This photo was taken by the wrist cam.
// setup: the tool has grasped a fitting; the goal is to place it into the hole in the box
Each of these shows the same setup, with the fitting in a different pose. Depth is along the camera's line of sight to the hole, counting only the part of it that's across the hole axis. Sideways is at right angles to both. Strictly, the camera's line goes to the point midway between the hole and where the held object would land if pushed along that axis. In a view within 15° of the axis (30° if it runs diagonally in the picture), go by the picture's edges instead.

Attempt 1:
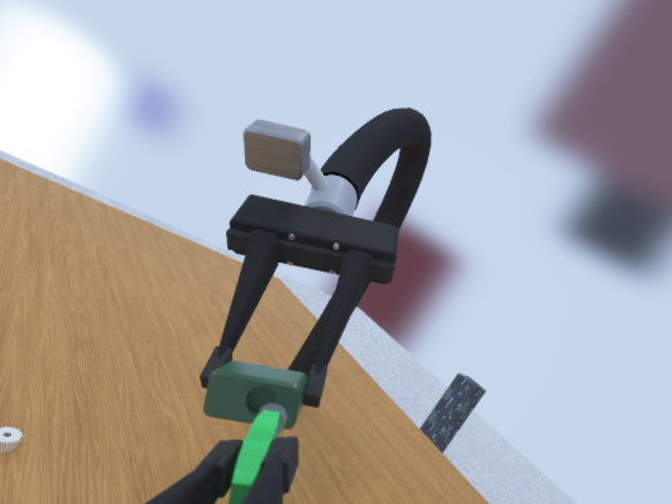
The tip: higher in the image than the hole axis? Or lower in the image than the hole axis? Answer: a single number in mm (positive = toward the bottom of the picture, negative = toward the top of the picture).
3.7

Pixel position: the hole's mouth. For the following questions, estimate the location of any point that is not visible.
[261, 401]

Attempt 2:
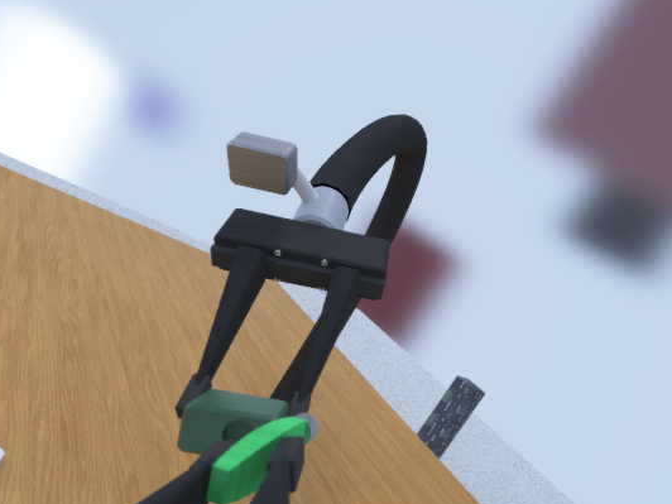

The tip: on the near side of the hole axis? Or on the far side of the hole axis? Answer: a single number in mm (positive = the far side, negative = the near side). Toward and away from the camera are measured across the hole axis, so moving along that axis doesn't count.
-19.6

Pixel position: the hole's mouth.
[238, 435]

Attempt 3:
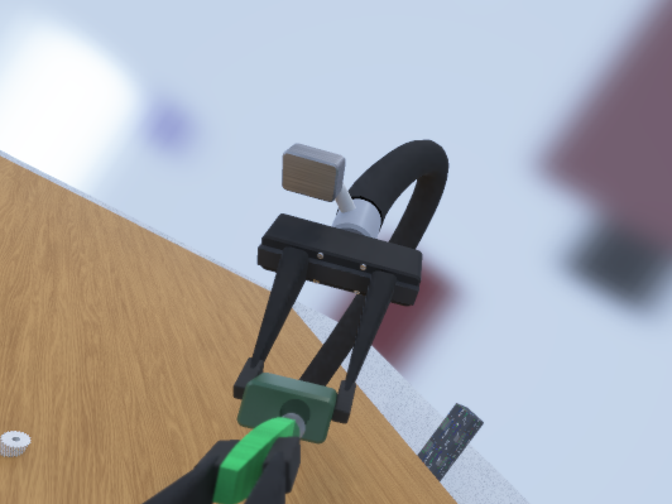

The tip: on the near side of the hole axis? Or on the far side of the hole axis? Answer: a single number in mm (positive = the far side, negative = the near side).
2.2

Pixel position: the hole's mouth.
[294, 414]

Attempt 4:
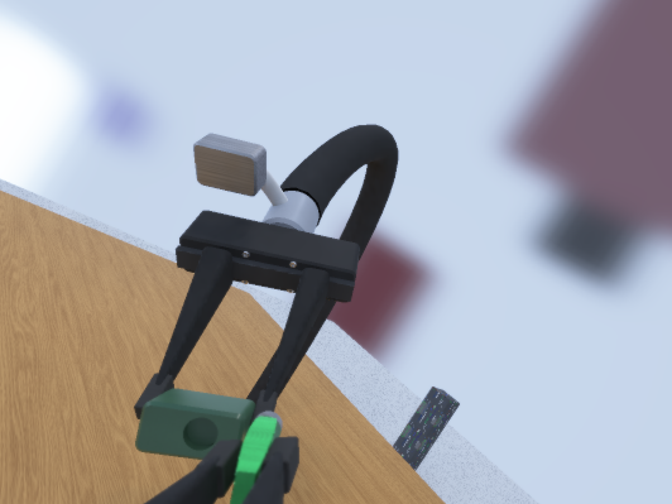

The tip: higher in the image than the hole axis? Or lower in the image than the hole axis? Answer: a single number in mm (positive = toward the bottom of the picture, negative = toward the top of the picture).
-3.0

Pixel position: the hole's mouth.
[200, 433]

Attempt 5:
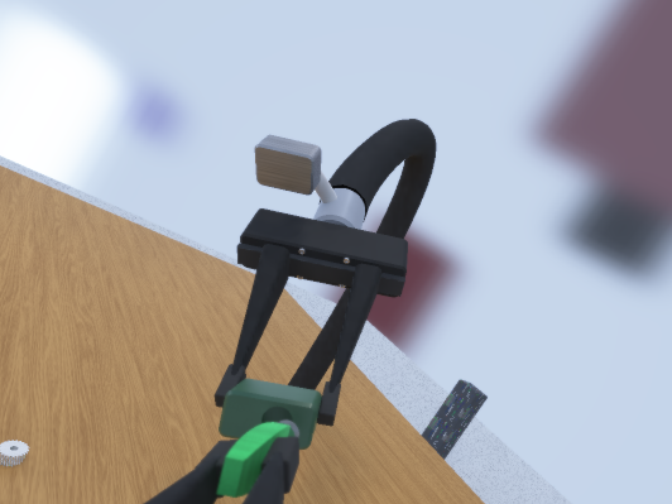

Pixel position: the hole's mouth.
[277, 421]

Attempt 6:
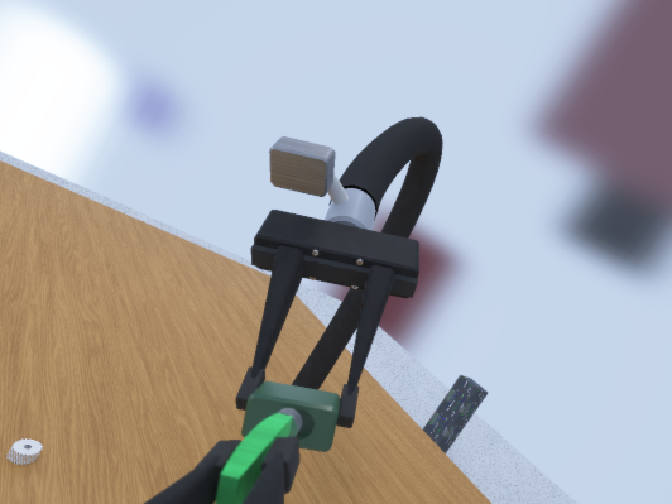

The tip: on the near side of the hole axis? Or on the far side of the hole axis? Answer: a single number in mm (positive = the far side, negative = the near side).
-3.6

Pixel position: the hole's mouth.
[299, 424]

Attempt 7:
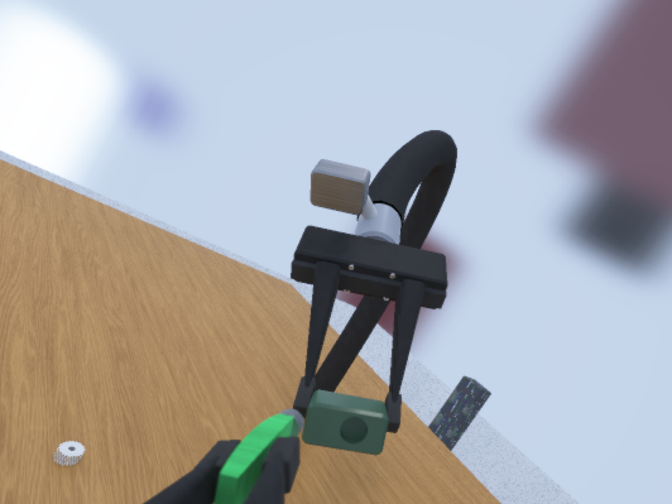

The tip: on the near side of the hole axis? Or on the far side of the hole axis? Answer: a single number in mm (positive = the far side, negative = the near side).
-8.1

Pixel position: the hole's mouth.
[353, 430]

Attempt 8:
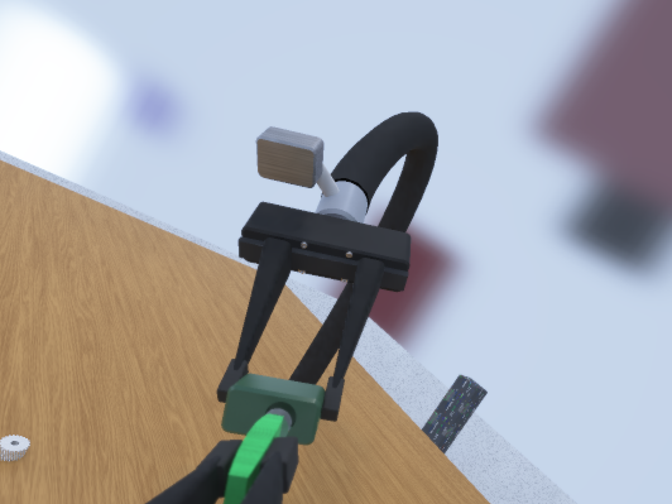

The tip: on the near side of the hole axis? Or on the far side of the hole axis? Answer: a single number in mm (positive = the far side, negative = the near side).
0.0

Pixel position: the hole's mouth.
[280, 417]
